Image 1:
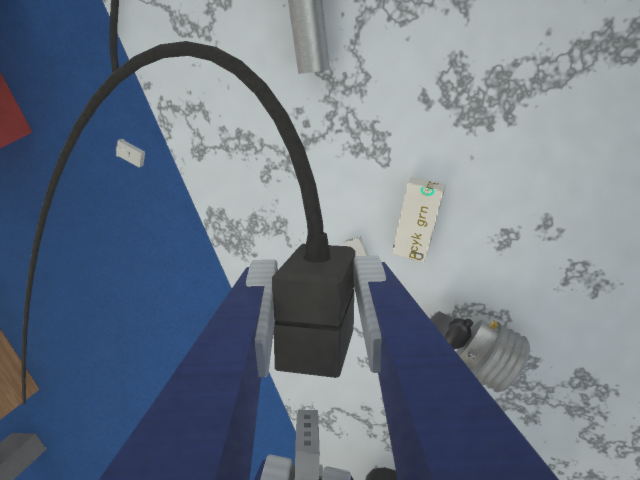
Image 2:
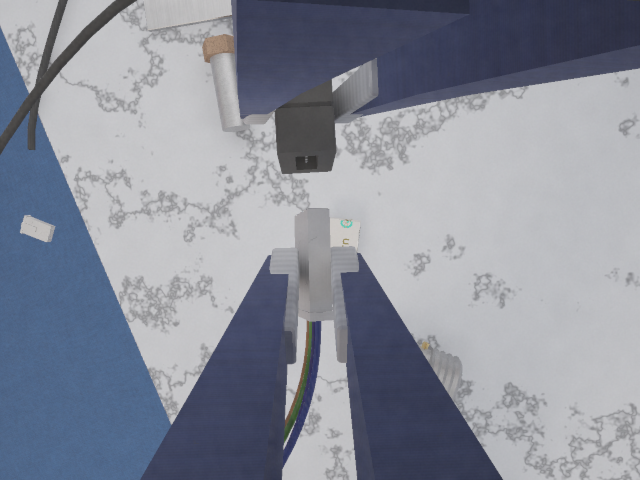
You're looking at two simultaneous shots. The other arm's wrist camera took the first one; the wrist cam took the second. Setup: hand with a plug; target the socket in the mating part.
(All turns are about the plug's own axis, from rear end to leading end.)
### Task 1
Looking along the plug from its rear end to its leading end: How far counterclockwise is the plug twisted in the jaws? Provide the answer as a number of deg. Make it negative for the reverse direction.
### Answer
-15

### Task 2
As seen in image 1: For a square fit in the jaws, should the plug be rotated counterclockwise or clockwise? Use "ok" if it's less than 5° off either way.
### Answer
clockwise

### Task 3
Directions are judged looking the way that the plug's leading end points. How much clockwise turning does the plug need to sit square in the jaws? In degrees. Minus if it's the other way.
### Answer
-15

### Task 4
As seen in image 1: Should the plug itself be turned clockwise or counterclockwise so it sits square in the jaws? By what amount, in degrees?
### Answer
clockwise, 15°
